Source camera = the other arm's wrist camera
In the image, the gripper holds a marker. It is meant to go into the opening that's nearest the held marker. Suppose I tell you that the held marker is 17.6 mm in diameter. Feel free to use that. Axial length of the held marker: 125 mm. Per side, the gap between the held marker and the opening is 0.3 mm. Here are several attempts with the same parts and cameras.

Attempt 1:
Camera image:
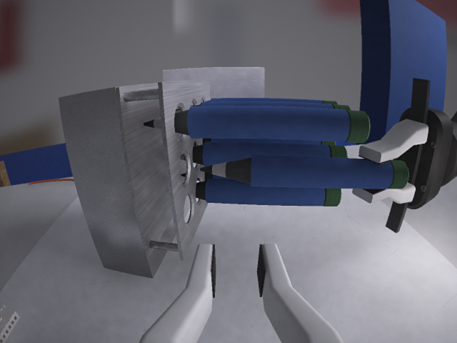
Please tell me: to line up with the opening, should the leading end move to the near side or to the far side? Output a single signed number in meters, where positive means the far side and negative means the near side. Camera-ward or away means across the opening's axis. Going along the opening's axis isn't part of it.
0.0000
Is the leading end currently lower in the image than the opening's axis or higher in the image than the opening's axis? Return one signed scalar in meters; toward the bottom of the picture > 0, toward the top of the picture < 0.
0.0000
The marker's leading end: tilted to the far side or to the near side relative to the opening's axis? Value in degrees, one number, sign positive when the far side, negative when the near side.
0
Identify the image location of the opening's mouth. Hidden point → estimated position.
(185, 168)
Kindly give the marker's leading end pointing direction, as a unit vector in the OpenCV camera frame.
[-0.99, -0.03, 0.13]

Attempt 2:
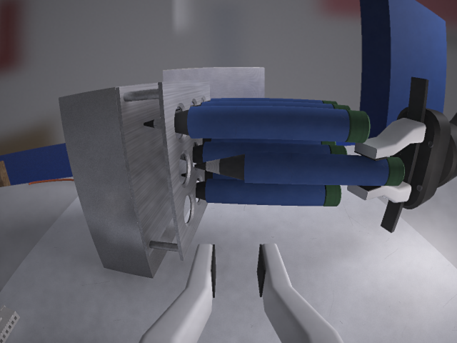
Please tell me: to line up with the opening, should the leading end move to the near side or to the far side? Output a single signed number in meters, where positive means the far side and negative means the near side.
+0.0004
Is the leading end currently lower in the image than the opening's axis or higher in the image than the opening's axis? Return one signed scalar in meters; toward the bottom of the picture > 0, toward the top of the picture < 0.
-0.0019
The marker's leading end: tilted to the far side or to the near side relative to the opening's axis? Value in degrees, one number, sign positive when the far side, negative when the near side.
0
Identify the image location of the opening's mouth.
(185, 168)
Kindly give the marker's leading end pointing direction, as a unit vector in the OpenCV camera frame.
[-0.99, -0.03, 0.13]

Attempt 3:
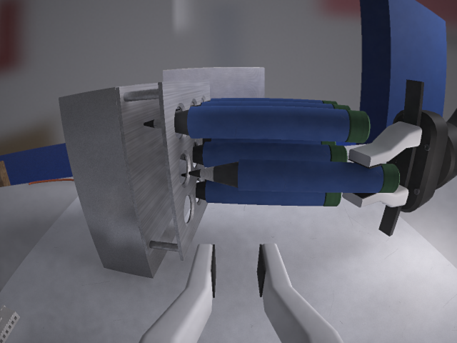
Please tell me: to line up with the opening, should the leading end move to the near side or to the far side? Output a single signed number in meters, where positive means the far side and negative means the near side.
+0.0001
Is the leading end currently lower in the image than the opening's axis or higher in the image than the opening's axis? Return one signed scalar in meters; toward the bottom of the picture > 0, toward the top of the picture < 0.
+0.0024
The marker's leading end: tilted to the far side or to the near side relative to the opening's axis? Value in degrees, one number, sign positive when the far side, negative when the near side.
0
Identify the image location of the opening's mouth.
(185, 168)
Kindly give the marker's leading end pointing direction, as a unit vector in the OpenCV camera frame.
[-0.99, -0.03, 0.13]

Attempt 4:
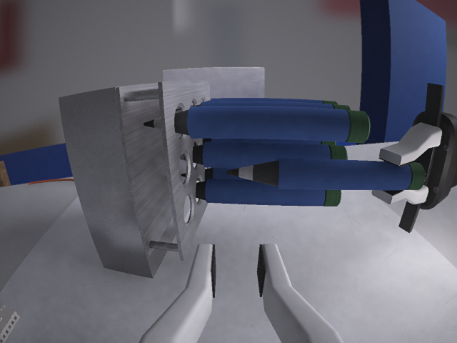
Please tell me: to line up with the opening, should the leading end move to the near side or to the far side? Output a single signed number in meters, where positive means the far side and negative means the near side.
-0.0016
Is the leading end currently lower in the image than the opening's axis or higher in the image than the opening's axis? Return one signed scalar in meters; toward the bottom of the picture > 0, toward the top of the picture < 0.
+0.0013
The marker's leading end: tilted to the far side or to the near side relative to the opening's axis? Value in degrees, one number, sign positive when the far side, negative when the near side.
0
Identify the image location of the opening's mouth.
(185, 168)
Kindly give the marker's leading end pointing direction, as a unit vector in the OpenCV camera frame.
[-0.99, -0.02, 0.13]

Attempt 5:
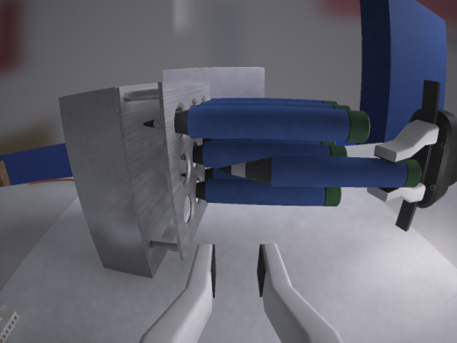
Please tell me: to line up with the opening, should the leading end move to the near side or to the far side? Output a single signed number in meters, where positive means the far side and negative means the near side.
0.0000
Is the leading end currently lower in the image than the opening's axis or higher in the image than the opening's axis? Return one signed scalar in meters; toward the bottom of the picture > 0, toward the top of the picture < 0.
-0.0001
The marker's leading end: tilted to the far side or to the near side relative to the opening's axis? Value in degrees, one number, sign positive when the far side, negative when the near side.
0
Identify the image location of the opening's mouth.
(185, 168)
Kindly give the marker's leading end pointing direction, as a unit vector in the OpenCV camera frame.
[-0.99, -0.02, 0.13]

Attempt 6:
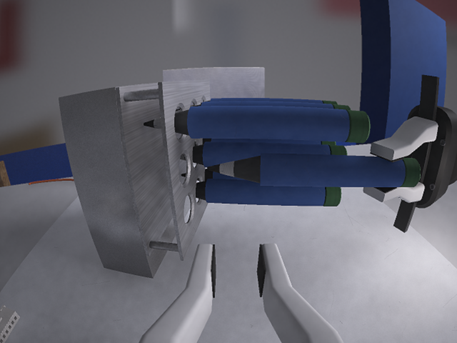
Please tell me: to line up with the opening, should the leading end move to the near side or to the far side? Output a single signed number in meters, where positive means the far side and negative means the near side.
+0.0042
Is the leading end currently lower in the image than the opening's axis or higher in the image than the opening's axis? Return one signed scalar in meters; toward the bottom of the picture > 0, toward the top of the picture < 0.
-0.0006
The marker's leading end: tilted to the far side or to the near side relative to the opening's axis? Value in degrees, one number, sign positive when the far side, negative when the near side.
+1
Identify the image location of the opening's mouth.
(185, 168)
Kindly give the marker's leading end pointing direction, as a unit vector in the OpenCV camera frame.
[-0.99, -0.02, 0.15]

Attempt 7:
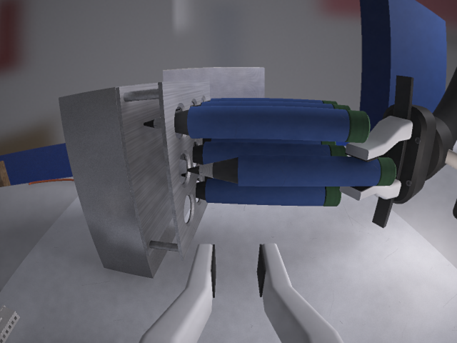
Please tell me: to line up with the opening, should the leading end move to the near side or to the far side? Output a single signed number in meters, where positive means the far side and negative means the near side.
+0.0020
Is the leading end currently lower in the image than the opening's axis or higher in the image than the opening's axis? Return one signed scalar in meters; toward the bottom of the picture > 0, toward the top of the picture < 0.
+0.0006
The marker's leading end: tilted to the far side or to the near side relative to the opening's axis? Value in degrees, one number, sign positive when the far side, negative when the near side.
-3
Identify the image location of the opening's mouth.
(185, 168)
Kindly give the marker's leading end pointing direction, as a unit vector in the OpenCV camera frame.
[-1.00, -0.01, 0.08]

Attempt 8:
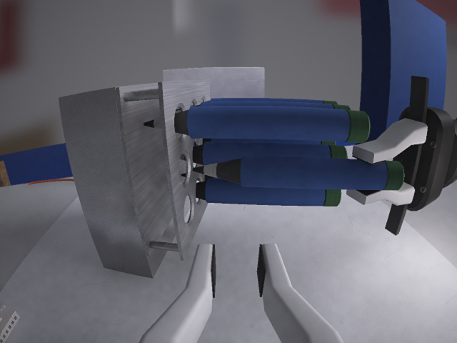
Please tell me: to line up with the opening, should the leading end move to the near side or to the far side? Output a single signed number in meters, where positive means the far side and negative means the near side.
-0.0024
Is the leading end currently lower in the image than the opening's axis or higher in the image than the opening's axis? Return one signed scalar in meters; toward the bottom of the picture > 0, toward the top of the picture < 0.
+0.0003
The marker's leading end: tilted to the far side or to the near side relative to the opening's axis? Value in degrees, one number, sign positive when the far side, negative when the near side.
+3
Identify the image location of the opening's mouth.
(185, 168)
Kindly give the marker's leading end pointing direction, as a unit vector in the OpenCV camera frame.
[-0.98, -0.03, 0.18]
